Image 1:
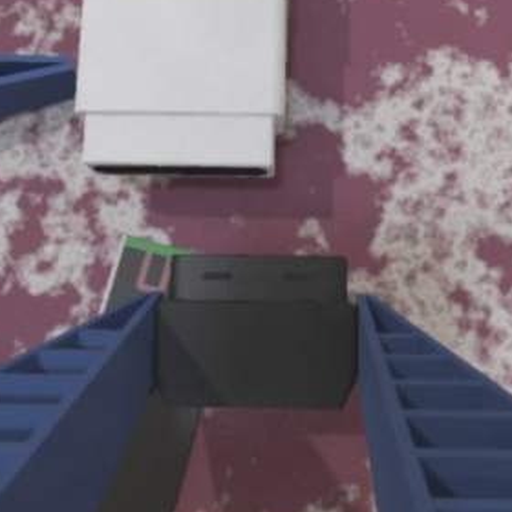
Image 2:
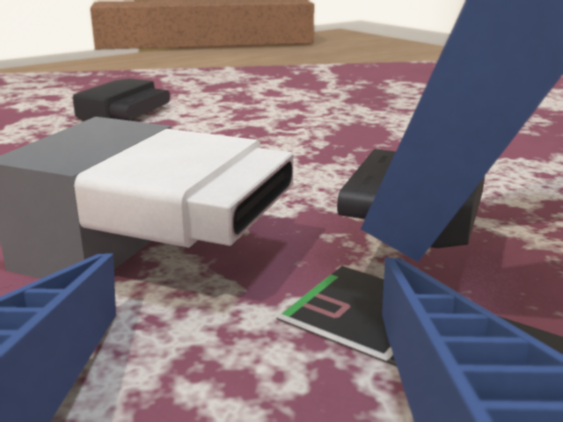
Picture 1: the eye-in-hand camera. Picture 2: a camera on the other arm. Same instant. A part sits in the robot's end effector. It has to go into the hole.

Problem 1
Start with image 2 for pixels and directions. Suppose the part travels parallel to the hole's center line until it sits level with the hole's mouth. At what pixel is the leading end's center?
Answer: [290, 170]
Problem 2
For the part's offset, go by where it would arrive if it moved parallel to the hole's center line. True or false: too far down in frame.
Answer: False
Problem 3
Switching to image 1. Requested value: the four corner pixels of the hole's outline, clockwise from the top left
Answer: [89, 164], [265, 167], [267, 176], [99, 173]
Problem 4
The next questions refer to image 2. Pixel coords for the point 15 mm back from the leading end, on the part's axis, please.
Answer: [418, 187]
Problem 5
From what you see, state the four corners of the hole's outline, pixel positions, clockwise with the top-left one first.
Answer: [232, 209], [292, 158], [291, 183], [233, 239]
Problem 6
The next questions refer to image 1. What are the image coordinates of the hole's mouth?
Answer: [180, 170]
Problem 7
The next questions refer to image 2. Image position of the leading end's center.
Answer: [357, 179]
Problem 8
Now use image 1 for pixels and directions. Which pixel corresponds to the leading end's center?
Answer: [259, 257]
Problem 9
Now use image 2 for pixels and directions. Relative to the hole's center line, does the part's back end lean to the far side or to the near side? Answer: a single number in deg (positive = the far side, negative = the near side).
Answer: 0
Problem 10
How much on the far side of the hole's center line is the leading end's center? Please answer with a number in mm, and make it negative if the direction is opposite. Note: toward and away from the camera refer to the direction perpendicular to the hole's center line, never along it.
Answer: 14.9
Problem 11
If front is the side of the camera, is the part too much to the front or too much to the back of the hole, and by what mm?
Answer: Too much to the back, 14.9 mm.
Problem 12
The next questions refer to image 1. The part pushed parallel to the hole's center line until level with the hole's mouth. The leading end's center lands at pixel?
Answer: [261, 171]
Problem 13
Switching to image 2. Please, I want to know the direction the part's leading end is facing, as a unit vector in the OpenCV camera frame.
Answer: [-0.93, -0.15, 0.33]
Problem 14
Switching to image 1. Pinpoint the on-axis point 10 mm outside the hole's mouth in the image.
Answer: [178, 218]
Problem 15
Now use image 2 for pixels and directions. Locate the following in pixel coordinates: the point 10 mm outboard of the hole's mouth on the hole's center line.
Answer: [305, 201]
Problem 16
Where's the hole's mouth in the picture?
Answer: [265, 195]
